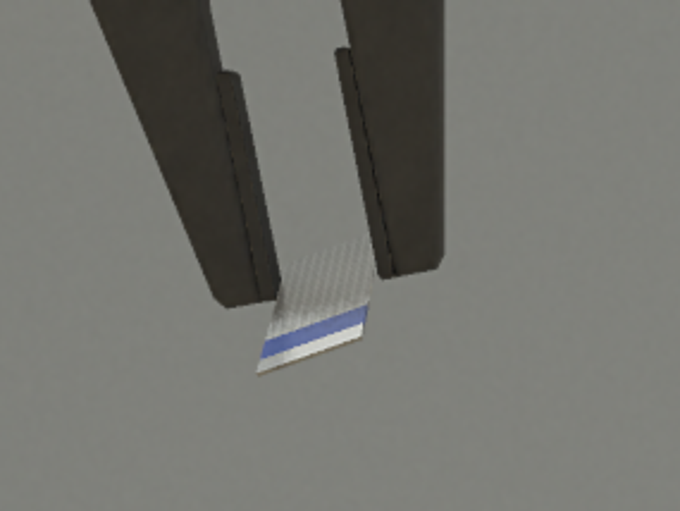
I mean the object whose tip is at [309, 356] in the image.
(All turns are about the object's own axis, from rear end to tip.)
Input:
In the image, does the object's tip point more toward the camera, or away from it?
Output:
toward
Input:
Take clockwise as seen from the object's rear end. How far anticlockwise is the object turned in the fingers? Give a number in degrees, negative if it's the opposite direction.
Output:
-8.9
